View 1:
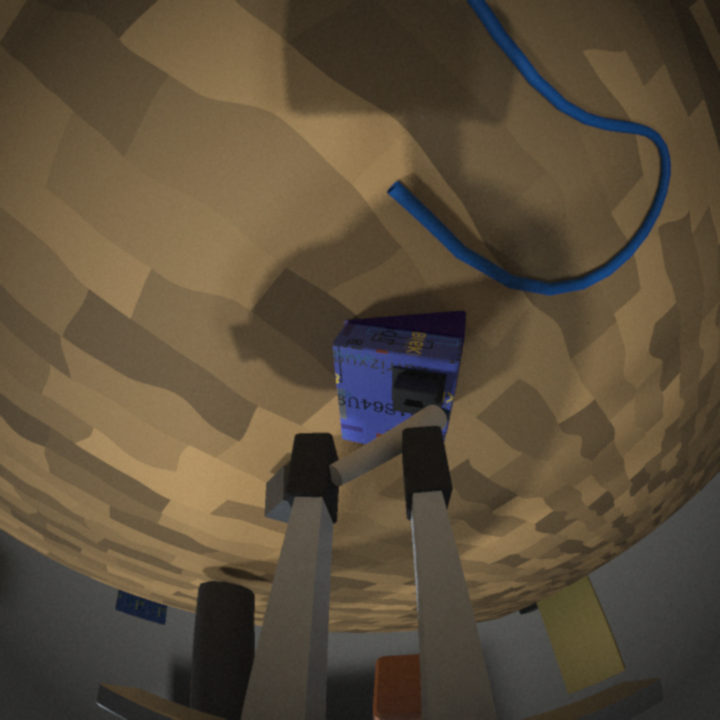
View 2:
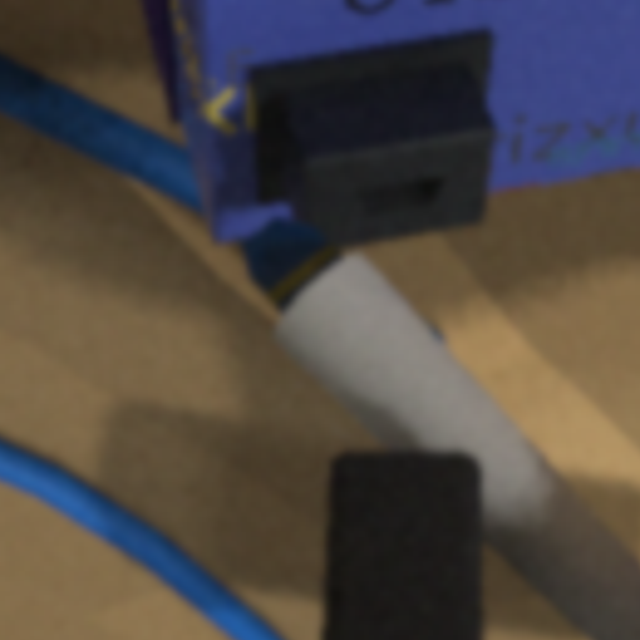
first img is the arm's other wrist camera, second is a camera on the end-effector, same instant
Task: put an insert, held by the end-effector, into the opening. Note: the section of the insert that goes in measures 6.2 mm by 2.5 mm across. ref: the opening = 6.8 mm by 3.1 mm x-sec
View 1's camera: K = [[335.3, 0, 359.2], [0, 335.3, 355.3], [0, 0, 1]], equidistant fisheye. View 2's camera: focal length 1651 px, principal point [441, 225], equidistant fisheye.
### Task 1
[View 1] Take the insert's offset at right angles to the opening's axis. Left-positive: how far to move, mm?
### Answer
10.9 mm

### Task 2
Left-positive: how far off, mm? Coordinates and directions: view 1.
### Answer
-10.9 mm

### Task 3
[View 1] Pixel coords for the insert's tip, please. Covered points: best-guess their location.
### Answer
[446, 410]

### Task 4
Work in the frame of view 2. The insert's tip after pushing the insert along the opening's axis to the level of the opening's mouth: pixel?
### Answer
[255, 223]

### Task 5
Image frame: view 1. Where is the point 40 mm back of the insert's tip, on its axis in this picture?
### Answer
[355, 464]

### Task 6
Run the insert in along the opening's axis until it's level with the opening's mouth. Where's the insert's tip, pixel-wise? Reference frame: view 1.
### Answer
[446, 408]

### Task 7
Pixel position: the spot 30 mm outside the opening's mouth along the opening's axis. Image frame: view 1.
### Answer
[392, 477]

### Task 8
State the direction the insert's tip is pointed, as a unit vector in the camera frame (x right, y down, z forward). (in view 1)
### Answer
[0.72, -0.21, 0.66]

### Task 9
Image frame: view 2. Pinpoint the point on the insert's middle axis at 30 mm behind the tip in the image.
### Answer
[548, 534]

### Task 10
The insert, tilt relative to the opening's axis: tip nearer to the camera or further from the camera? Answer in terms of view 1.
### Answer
further

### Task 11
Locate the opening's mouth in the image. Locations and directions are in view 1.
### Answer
[413, 403]

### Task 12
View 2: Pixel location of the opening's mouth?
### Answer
[400, 196]

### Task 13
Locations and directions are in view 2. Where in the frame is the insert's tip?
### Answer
[258, 233]

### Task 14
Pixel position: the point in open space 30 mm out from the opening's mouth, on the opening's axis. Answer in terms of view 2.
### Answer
[526, 540]

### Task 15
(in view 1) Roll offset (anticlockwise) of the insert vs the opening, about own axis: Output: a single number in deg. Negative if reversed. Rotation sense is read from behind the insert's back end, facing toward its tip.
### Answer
5
